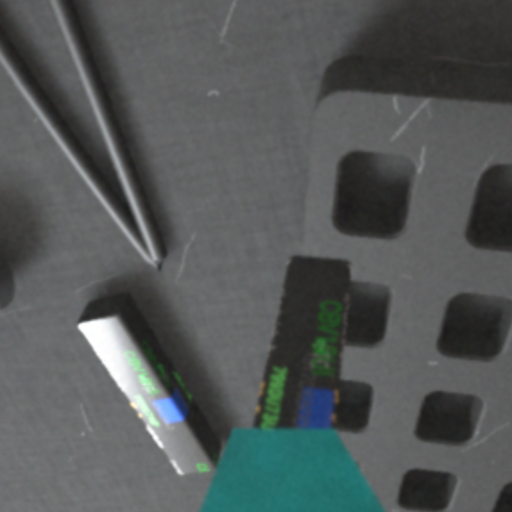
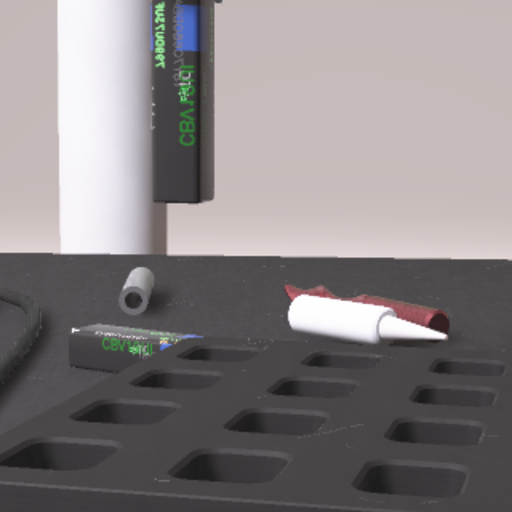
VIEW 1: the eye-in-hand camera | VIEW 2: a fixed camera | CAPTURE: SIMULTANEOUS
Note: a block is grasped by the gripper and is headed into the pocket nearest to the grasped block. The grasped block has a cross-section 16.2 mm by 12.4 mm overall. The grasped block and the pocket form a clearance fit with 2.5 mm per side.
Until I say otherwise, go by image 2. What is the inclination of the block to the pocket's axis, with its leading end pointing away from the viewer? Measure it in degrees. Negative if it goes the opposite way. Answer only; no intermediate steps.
0
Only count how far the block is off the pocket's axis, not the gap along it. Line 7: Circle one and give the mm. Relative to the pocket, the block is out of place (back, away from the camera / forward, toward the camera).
Back, away from the camera, 2 mm
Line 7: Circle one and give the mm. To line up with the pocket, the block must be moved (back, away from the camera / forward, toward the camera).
Forward, toward the camera, 2 mm
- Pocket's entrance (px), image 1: (374, 196)
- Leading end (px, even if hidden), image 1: (318, 289)
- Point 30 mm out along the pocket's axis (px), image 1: (368, 269)
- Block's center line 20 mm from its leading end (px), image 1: (307, 355)
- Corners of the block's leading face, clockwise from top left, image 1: (291, 255), (349, 260), (343, 321), (288, 316)
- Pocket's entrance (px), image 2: (220, 353)
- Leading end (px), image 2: (183, 201)
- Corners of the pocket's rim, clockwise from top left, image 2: (175, 358), (199, 344), (262, 348), (242, 361)
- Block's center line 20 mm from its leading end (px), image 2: (183, 120)
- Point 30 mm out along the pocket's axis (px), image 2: (220, 236)
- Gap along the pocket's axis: 38 mm
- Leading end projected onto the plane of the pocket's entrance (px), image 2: (183, 351)
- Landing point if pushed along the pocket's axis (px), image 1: (333, 193)
